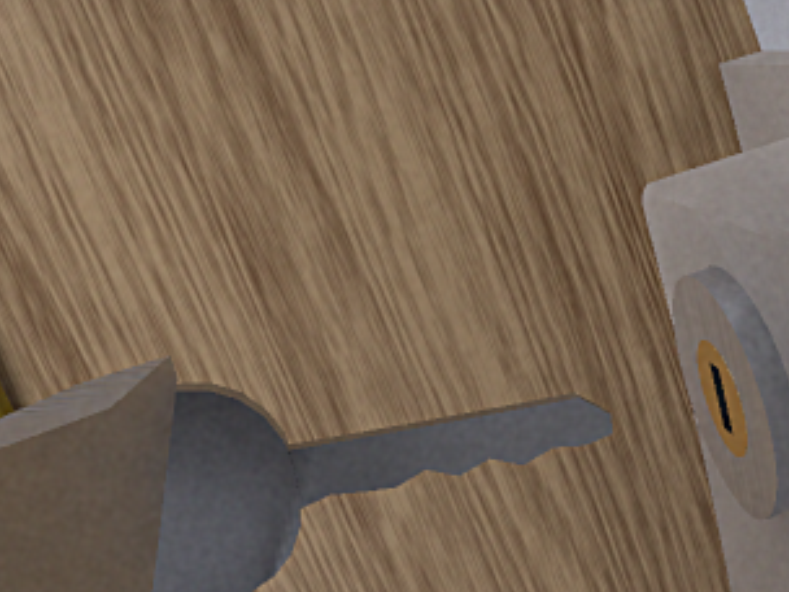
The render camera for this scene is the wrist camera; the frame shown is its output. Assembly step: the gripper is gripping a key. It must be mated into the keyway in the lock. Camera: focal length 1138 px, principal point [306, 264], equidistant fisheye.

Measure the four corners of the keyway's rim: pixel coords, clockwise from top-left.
[709, 361], [719, 368], [733, 435], [724, 427]
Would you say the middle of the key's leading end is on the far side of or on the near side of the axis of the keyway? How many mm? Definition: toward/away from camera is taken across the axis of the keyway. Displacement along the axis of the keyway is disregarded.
Near side, 0.6 mm
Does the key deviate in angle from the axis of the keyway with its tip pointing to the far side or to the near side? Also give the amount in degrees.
Far side, 2.4°
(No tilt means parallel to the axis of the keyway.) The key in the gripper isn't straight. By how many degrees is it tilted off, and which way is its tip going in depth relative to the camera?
2.4°, tip away from the camera
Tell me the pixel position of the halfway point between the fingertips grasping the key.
[170, 487]
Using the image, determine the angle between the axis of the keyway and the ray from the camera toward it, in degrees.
74.6°
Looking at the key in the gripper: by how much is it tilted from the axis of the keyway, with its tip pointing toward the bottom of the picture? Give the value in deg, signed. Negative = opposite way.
7.4
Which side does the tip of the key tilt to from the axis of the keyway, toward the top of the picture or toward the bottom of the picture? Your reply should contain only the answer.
Down
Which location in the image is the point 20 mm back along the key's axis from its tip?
[413, 458]
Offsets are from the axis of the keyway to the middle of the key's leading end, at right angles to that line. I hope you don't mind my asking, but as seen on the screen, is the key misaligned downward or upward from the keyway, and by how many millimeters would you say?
Upward, 1.6 mm
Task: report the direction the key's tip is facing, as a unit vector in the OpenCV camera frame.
[0.98, -0.17, -0.03]
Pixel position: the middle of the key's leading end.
[609, 421]
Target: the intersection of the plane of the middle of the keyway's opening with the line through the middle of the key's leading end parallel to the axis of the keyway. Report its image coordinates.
[718, 382]
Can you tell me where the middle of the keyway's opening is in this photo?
[721, 398]
